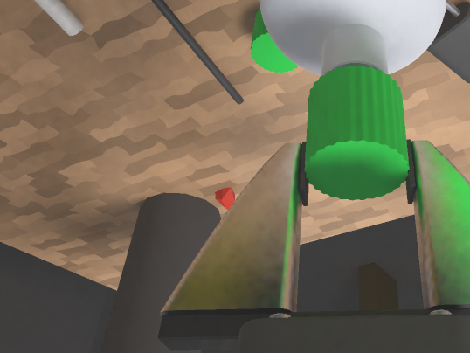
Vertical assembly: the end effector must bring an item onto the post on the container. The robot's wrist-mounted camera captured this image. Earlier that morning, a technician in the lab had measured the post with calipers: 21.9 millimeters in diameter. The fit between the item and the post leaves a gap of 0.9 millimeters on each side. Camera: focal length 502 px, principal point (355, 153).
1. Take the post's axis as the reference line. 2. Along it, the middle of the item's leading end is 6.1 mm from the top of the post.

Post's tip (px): (355, 87)
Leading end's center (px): (355, 99)
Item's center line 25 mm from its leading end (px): (356, 164)
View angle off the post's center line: 45.4 degrees
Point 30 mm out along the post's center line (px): (356, 162)
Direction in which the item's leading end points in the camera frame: [-0.02, -0.80, 0.60]
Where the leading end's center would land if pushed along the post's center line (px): (355, 85)
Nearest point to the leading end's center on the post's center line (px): (355, 101)
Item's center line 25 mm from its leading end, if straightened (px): (356, 164)
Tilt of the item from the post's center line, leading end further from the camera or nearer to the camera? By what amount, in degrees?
0.0 degrees
